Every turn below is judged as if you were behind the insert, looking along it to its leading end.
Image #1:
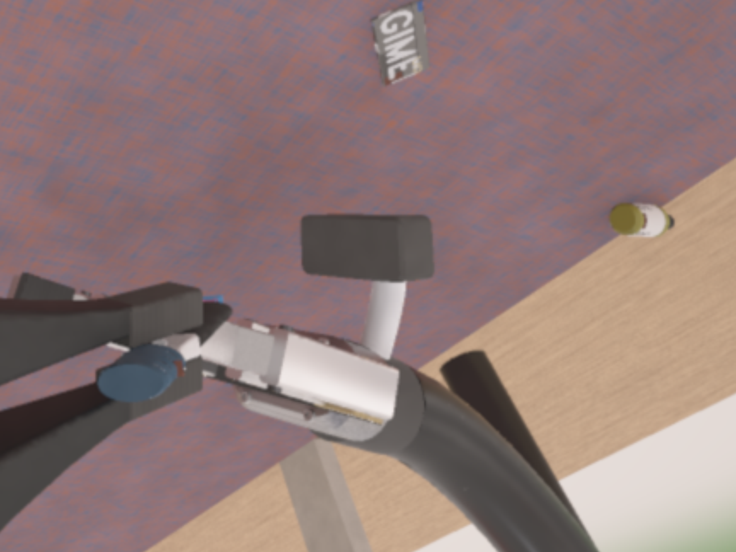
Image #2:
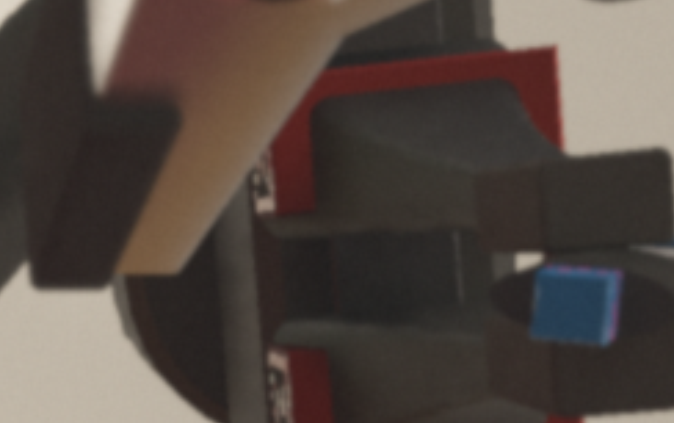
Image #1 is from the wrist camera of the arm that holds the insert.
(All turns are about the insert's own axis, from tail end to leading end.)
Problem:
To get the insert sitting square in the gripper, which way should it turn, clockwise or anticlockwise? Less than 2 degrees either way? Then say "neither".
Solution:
clockwise
